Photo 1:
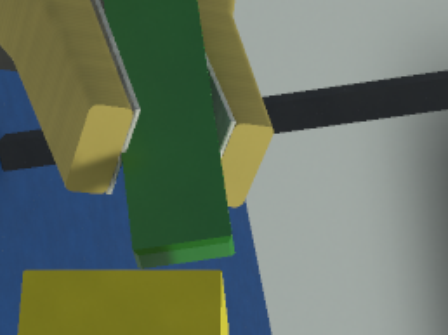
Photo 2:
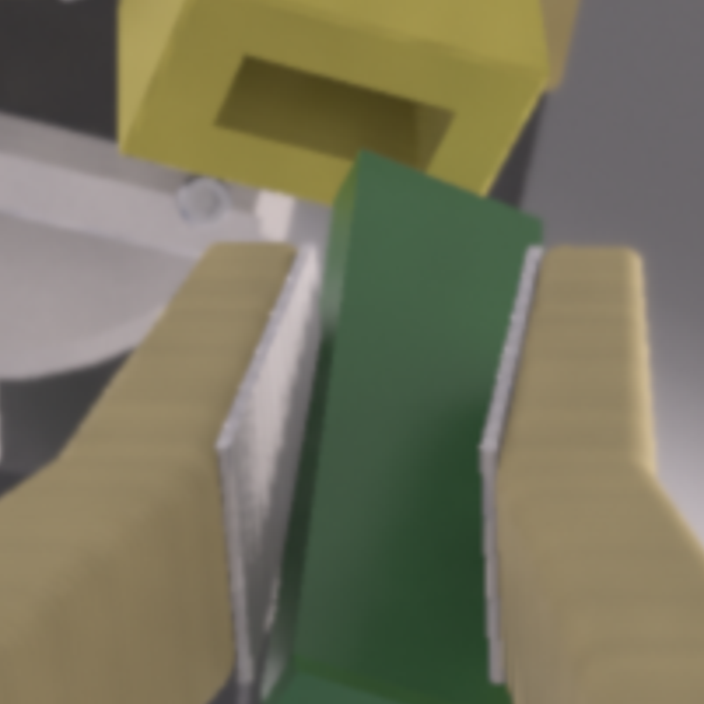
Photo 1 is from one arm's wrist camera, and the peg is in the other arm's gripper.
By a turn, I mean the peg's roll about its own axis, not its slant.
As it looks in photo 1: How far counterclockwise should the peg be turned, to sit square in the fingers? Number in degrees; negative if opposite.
-28

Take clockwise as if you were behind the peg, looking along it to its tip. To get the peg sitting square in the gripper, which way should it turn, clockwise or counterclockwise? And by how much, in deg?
28° counterclockwise
